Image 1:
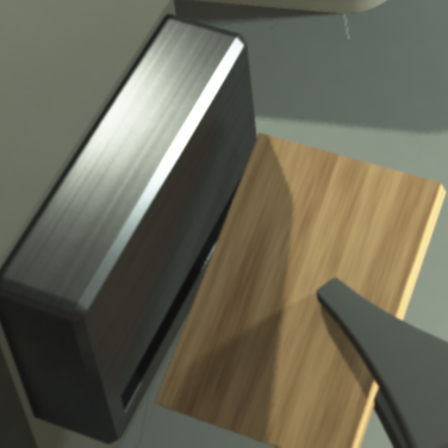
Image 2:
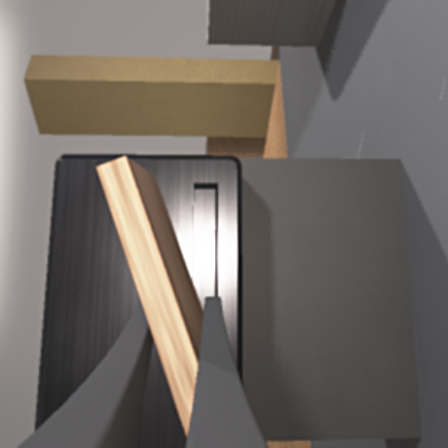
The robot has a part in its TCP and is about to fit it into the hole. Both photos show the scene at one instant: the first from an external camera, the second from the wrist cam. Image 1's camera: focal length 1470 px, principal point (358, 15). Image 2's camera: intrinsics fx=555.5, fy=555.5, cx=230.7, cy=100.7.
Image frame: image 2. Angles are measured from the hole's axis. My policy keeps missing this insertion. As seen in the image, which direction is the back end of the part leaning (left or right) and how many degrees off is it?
Left, 4 degrees

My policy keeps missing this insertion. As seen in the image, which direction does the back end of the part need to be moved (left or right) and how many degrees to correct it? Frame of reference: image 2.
Right, 4 degrees

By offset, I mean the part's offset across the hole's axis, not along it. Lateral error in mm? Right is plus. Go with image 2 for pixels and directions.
-5.5 mm

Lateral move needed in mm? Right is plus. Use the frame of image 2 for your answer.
5.5 mm

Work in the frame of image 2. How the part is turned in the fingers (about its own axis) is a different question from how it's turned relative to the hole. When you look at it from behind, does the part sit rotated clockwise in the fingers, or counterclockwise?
counterclockwise

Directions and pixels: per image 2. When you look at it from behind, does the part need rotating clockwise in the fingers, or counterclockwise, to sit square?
clockwise

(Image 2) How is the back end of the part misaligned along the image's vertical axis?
Tilted down

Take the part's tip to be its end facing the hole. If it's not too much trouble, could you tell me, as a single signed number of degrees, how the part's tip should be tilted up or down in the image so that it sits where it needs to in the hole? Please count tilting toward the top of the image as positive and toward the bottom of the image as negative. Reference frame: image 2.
-2°

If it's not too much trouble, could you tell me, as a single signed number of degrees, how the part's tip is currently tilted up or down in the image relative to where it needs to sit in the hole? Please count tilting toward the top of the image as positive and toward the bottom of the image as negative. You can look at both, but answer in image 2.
+2°

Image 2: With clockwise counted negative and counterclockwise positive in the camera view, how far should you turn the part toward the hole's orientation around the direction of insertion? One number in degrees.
-21°

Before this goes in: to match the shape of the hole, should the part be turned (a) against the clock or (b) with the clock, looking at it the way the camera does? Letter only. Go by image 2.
b

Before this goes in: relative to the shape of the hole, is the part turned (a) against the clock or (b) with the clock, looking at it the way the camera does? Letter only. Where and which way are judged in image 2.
a

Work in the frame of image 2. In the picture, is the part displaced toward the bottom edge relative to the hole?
No

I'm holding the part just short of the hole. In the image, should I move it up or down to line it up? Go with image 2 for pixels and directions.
down
